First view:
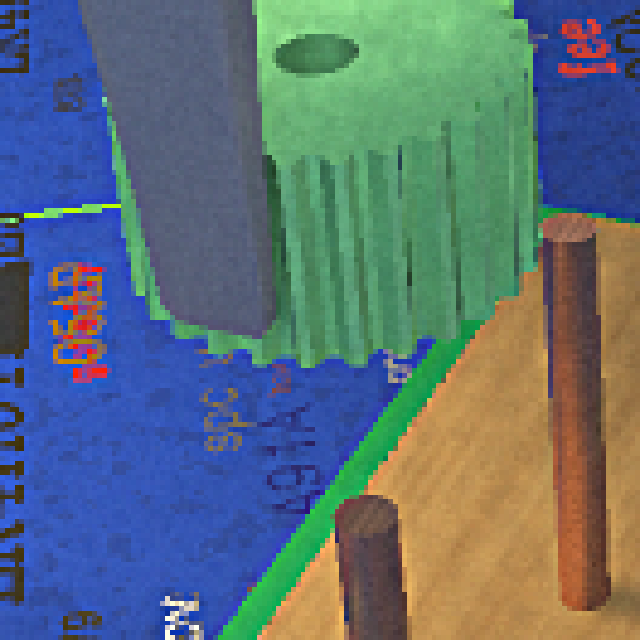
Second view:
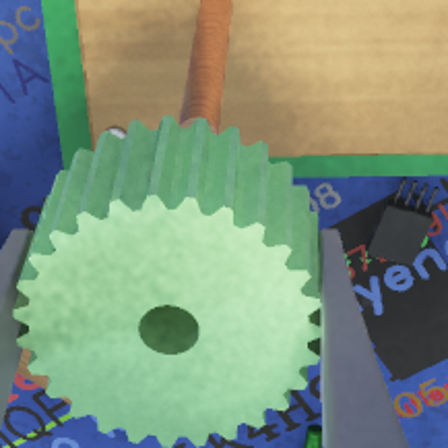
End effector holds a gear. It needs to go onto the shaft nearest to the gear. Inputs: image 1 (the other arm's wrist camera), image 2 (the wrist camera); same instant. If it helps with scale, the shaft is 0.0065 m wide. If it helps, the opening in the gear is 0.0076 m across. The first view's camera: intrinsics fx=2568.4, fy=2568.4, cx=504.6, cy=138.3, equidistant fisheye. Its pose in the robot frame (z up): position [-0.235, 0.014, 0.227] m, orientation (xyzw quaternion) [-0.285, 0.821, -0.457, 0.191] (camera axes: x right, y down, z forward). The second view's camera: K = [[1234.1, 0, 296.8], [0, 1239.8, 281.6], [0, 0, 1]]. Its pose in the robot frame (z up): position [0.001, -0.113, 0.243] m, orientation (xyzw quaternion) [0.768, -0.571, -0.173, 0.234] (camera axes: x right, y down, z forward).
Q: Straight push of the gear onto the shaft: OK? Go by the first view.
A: Yes. It's lined up and straight, so push it straight on.
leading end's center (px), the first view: (335, 247)
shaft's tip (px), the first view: (365, 515)
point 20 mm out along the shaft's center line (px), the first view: (348, 351)
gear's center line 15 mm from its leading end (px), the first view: (321, 107)
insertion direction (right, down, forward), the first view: [0.05, 0.86, 0.51]
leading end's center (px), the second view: (182, 241)
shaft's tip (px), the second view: (197, 136)
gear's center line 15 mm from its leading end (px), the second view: (172, 304)
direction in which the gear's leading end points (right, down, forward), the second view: [0.00, -0.56, 0.83]
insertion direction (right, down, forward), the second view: [0.00, -0.56, 0.83]
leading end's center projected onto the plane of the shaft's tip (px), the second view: (197, 135)
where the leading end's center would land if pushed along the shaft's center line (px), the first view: (363, 514)
